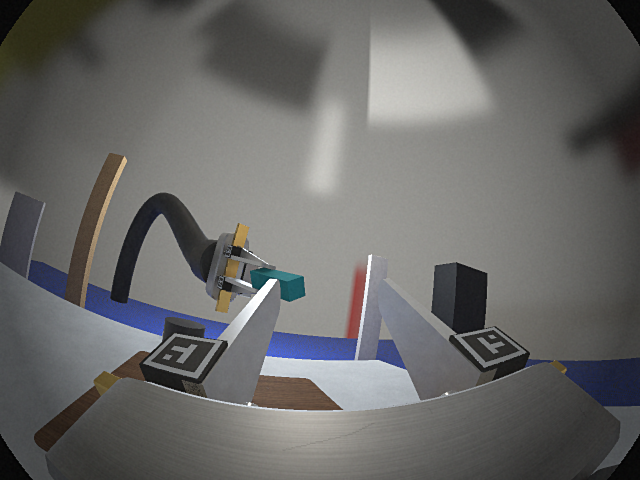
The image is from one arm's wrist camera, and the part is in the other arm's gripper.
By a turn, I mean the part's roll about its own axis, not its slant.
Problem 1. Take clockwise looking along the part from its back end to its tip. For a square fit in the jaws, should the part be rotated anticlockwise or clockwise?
Anticlockwise
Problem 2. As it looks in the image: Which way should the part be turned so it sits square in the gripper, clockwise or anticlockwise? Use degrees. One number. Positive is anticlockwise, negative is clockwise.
-25
